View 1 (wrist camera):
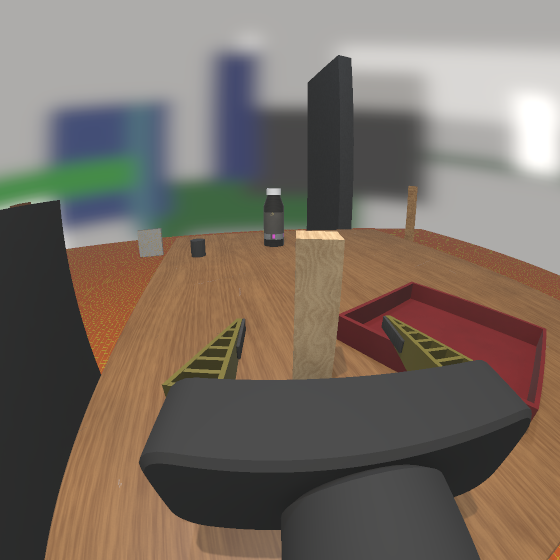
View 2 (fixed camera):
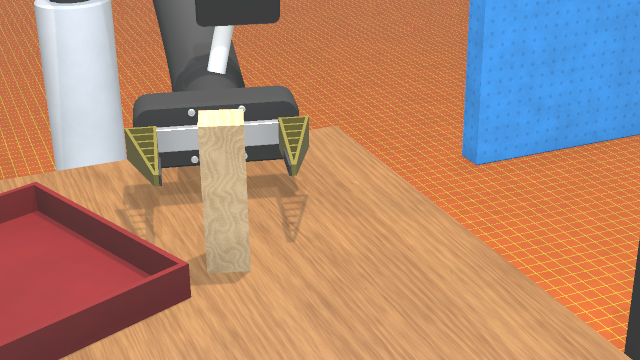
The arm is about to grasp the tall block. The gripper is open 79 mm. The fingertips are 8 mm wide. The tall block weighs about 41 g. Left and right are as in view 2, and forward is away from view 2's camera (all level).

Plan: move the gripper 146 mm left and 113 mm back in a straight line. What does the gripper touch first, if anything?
The tall block
